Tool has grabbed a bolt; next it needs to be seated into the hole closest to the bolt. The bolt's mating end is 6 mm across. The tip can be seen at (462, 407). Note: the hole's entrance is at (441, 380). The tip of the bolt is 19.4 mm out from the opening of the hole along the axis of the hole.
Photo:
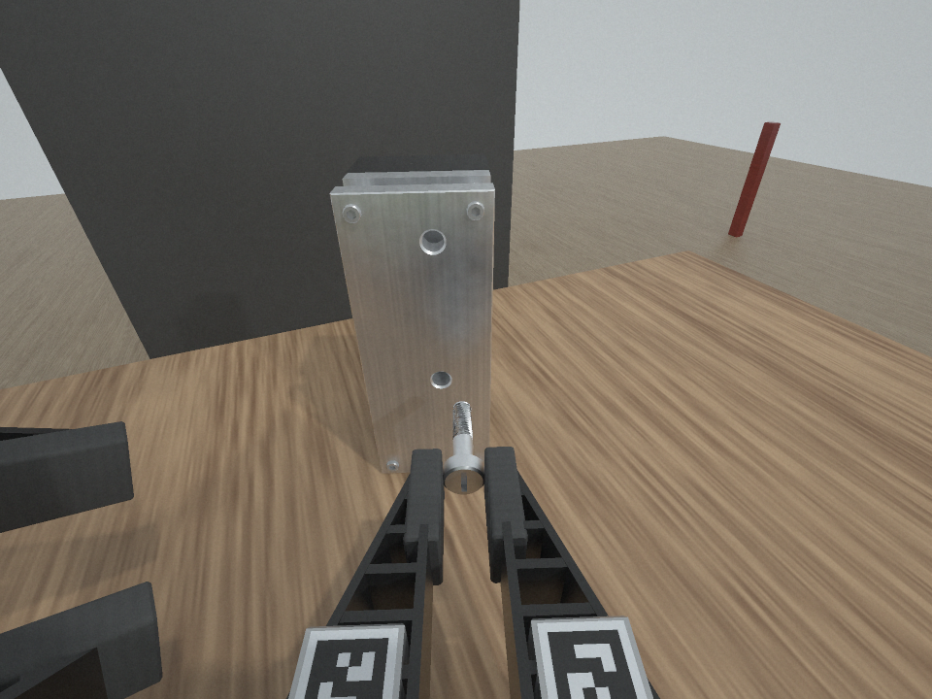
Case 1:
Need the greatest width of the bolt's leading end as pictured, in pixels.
18 px

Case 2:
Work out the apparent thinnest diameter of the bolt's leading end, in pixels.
13 px

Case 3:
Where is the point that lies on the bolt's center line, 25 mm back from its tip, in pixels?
(463, 468)

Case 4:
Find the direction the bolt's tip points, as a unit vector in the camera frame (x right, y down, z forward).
[-0.03, -0.56, 0.83]

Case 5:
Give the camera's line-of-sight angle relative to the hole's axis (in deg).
38°

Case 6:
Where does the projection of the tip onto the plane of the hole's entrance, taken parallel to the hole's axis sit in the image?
(461, 371)

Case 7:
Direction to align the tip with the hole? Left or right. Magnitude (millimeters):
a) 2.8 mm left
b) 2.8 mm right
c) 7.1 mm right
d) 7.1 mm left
d

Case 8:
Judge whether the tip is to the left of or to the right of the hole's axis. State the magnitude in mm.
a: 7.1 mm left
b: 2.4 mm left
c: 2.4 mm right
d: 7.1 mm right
d

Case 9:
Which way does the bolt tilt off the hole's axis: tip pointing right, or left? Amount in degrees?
0°

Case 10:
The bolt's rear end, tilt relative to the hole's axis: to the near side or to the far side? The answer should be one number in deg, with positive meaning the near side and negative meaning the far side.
0

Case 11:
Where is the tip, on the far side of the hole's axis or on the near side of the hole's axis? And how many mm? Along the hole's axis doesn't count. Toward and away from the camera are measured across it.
Near side, 3.9 mm

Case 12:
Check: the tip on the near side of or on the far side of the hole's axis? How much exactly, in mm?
Near side, 3.9 mm
